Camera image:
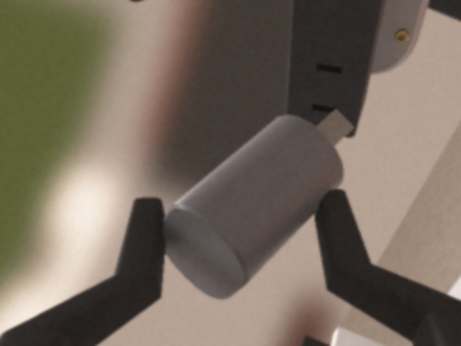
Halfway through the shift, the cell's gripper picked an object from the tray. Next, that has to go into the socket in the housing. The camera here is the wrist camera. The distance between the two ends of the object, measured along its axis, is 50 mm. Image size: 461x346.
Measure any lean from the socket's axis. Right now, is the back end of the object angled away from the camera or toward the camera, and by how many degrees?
Away from the camera, 4.0 degrees

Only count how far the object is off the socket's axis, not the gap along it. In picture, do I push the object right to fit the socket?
No

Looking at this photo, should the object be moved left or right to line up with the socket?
It should be moved left.

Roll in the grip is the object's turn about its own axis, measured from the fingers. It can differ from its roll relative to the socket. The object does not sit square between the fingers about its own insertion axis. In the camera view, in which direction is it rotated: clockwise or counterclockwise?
Clockwise

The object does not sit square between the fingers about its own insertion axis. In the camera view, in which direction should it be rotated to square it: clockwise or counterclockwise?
Counterclockwise

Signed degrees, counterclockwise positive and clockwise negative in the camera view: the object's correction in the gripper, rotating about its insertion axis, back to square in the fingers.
26.4°

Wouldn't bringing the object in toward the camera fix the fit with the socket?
Yes

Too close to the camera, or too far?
Too far.

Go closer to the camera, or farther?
Closer.

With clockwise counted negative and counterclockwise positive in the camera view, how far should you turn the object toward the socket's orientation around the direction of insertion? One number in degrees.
+26.6°

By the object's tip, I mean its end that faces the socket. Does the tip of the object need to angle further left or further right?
Further left
